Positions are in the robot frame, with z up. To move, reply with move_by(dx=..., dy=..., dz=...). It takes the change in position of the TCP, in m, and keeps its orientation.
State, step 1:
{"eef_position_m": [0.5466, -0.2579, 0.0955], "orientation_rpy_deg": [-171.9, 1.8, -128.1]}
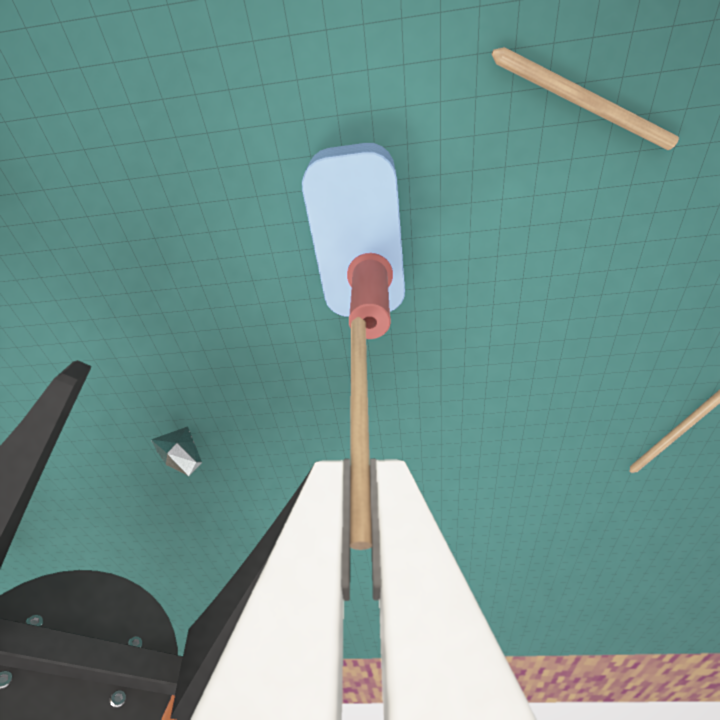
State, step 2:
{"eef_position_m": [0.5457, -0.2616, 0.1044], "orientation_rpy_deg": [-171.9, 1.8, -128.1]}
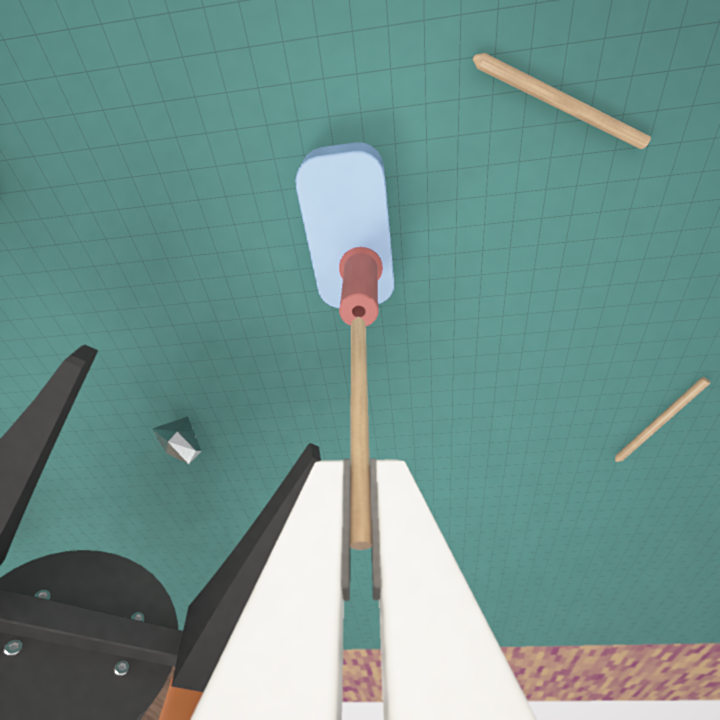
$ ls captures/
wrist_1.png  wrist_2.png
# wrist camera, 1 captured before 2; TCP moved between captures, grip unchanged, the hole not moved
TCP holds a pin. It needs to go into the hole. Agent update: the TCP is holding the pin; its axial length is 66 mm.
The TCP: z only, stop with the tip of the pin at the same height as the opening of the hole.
move_by(dx=0.0000, dy=0.0000, dz=-0.0100)
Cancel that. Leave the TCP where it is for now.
move_by(dx=0.0000, dy=0.0000, dz=0.0000)
